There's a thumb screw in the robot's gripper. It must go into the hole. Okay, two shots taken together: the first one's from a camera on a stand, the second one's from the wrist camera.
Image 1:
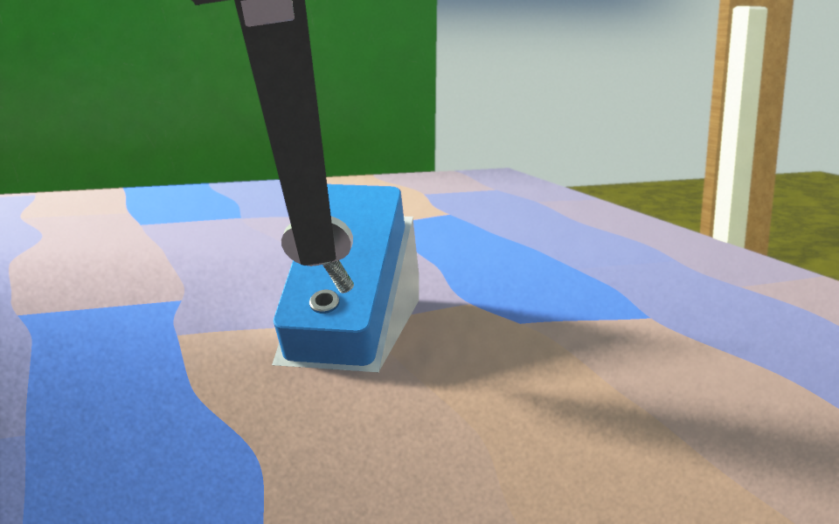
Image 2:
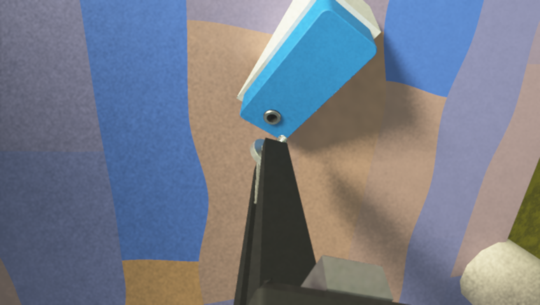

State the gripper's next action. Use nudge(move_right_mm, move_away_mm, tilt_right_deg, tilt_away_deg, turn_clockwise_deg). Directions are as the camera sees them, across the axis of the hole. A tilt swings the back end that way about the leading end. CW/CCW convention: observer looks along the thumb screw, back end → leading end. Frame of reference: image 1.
nudge(-7.4, 5.0, 18, -11, 0)
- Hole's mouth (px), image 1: x=324, y=299
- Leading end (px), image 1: x=346, y=287
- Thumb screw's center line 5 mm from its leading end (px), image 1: x=339, y=275
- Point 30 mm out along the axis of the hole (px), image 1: x=308, y=227
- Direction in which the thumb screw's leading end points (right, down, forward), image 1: [0.41, 0.73, 0.55]
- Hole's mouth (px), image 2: x=272, y=118
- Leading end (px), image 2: x=282, y=139
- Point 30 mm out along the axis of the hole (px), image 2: x=267, y=162
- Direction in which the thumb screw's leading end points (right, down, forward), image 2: [0.31, -0.48, 0.82]
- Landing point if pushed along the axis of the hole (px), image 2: x=283, y=128
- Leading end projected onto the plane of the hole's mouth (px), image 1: x=350, y=306
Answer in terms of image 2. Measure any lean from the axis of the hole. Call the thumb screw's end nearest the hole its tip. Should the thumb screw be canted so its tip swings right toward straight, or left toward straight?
Left
